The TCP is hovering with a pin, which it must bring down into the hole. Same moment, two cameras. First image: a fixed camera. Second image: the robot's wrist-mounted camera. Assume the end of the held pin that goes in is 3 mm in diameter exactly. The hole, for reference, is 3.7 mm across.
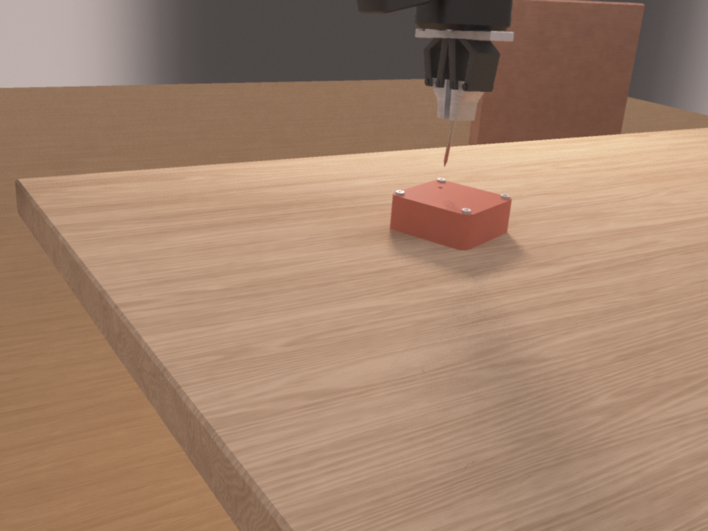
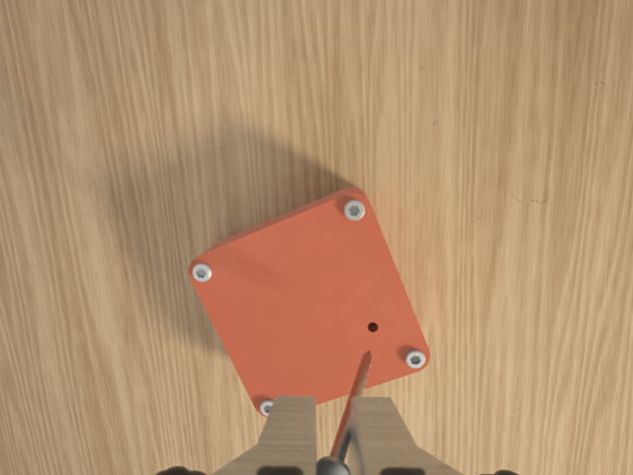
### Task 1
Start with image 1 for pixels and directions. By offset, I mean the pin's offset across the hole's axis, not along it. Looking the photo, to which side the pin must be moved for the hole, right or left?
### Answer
Left

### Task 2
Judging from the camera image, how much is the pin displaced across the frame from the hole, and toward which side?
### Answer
1.2 mm toward the right

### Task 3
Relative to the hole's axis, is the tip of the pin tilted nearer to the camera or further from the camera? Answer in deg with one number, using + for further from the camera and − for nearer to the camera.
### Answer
9

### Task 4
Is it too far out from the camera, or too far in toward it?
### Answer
Too far in toward the camera, 1.6 mm.

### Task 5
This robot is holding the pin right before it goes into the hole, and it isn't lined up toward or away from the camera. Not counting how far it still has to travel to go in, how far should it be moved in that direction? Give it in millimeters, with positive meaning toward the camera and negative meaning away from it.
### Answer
-1.6 mm
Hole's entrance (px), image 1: (440, 187)
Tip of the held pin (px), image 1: (444, 166)
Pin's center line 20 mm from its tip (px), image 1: (449, 141)
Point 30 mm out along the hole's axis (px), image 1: (444, 148)
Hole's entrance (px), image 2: (372, 327)
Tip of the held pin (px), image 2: (369, 350)
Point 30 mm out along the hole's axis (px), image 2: (379, 376)
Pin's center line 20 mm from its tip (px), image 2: (358, 386)
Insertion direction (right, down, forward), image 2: [0.08, -0.22, 0.97]
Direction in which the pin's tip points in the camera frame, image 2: [0.26, -0.18, 0.95]
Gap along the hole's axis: 16.4 mm
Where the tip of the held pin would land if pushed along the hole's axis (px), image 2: (366, 327)
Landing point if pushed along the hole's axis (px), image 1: (441, 188)
